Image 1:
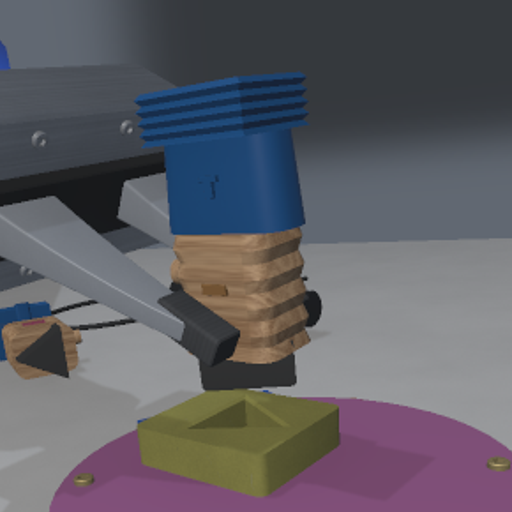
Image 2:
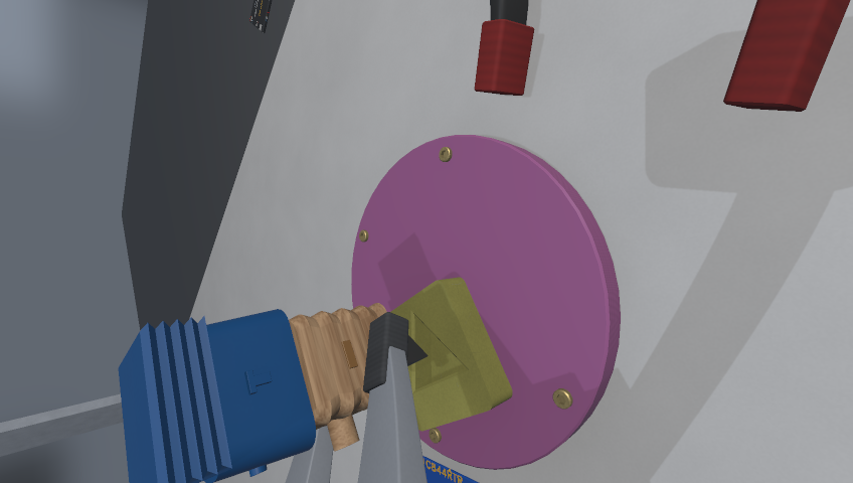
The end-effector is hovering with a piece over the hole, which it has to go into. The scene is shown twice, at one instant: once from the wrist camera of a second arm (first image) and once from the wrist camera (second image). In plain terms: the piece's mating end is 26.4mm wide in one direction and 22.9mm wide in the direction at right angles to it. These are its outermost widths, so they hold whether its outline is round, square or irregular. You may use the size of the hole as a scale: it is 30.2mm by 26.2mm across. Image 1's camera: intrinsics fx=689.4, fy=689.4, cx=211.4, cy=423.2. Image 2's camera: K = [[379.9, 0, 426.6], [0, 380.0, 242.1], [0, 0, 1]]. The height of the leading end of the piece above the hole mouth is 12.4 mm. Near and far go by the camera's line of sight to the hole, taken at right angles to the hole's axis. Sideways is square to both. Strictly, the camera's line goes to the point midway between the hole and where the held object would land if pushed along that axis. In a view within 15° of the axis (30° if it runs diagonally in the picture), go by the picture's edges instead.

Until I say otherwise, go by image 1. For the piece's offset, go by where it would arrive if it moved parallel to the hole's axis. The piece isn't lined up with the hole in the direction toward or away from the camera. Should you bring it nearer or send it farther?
Farther
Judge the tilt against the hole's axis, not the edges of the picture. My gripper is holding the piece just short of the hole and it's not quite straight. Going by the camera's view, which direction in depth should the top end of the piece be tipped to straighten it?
Away from the camera
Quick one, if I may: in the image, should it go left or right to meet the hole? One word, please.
left
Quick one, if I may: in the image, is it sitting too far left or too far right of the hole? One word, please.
right
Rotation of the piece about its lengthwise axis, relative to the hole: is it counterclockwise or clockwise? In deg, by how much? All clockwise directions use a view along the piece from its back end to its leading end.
0.0 degrees
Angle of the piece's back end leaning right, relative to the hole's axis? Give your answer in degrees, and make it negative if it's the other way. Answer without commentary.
-2.1
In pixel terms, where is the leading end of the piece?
(252, 379)
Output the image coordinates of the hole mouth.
(237, 415)
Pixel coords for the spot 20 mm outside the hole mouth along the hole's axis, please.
(231, 351)
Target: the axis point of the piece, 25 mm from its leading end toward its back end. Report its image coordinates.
(242, 293)
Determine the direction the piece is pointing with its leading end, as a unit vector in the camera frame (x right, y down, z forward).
[0.13, 0.91, 0.40]
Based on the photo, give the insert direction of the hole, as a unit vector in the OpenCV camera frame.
[0.09, 0.93, 0.36]
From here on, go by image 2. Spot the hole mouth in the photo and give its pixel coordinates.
(428, 357)
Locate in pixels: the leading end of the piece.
(398, 347)
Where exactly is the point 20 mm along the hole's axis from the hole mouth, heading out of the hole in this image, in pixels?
(388, 371)
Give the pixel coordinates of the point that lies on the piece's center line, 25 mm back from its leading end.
(340, 363)
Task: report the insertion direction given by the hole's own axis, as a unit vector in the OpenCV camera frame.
[0.70, -0.02, 0.71]
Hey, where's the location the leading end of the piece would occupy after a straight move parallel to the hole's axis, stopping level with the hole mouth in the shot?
(422, 340)
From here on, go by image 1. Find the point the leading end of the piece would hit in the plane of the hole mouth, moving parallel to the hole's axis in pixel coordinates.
(255, 419)
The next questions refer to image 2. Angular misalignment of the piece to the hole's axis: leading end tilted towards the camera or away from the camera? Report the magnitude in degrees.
3.3 degrees away
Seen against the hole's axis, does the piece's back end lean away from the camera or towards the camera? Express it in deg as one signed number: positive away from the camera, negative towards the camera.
-3.3
